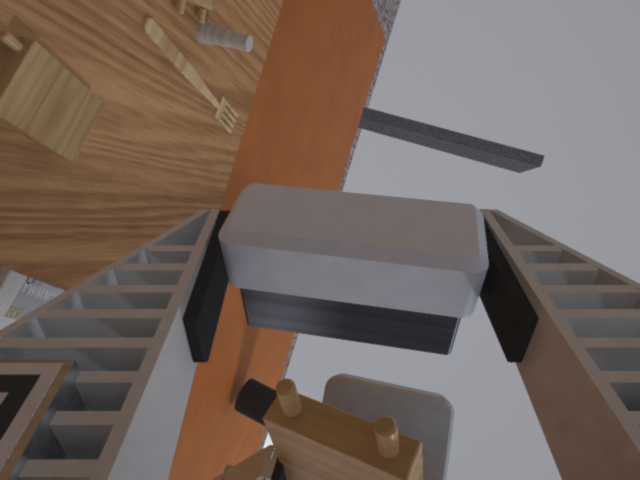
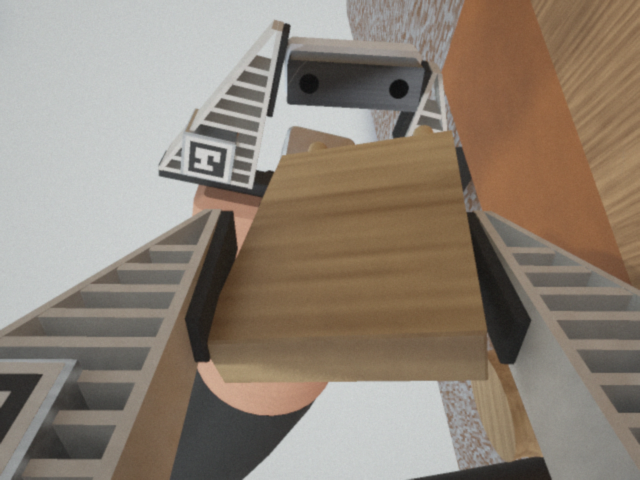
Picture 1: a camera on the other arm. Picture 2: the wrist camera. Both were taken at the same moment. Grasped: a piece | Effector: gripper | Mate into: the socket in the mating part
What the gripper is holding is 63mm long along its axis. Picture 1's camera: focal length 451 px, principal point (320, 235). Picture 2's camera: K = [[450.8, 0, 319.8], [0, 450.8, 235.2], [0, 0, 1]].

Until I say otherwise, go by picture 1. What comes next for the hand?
Tilt the piece's tail end 8° to the left and 6° away from the viewer, pivoting on its tip. Twist it 17° clockwise, as seen from its tail end. Move the piece 3.4 mm to the right and 4.8 mm away from the viewer. Then guide it straight in.
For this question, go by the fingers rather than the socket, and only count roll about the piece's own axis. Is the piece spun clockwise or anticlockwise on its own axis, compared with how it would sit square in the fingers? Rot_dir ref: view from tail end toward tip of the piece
anticlockwise
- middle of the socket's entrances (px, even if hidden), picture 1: (349, 313)
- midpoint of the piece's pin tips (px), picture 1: (332, 403)
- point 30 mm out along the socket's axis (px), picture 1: (347, 393)
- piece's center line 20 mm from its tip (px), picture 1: (343, 451)
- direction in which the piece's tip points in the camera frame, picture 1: [-0.15, -0.80, -0.58]
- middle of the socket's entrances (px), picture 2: (354, 86)
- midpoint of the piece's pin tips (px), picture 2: (369, 141)
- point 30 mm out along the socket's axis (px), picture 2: (362, 126)
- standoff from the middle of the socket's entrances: 25.9 mm
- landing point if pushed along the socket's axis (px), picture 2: (361, 105)
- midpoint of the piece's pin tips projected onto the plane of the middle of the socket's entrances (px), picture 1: (331, 333)
